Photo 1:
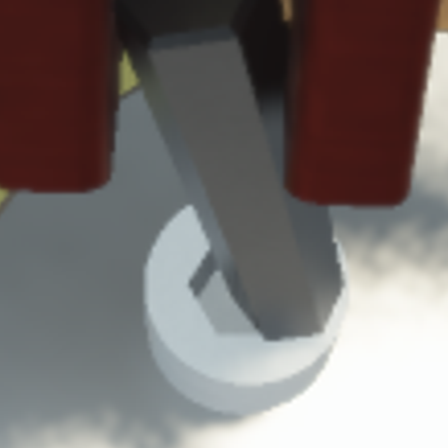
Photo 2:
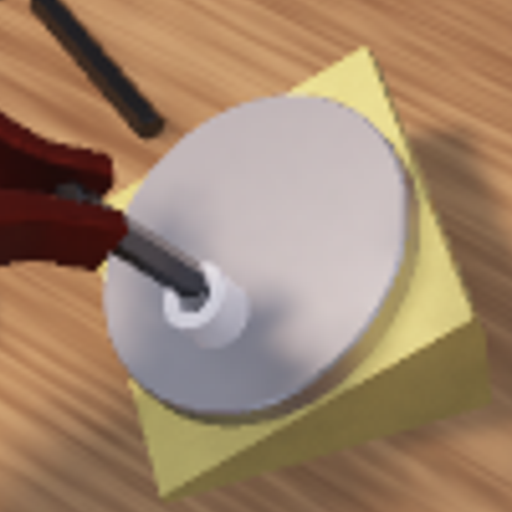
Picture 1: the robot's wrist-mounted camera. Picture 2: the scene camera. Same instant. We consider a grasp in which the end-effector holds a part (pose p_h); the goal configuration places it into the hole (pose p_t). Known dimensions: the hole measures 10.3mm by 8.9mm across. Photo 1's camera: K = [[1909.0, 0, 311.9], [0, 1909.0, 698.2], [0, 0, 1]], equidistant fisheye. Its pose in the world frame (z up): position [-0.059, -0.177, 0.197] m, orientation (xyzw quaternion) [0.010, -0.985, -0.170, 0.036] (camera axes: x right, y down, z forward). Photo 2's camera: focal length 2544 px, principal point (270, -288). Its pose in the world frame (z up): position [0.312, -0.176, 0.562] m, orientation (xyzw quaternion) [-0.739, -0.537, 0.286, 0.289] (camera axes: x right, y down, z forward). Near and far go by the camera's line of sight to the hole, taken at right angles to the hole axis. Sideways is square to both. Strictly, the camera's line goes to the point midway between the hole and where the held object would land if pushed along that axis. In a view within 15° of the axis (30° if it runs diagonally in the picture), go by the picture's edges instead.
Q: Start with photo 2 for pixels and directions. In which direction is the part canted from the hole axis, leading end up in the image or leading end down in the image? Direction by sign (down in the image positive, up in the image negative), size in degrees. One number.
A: -4

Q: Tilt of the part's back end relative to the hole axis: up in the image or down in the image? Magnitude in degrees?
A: 4° down

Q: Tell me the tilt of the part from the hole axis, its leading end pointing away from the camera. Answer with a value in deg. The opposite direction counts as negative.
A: +8

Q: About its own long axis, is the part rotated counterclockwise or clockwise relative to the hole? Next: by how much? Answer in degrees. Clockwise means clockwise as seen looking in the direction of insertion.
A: 7° counterclockwise

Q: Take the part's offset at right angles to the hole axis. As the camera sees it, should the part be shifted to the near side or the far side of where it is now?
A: the near side

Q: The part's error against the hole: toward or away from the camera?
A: Away
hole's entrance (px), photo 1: (247, 284)
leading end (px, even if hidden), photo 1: (289, 293)
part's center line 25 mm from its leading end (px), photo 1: (258, 198)
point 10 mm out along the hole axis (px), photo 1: (253, 251)
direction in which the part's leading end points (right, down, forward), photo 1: [0.08, 0.07, 0.99]
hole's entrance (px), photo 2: (194, 295)
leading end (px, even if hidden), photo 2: (192, 281)
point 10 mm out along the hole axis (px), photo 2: (173, 278)
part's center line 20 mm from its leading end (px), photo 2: (154, 256)
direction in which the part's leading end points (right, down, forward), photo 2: [0.44, 0.47, 0.76]
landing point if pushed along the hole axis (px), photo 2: (193, 282)
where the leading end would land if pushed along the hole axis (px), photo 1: (288, 295)
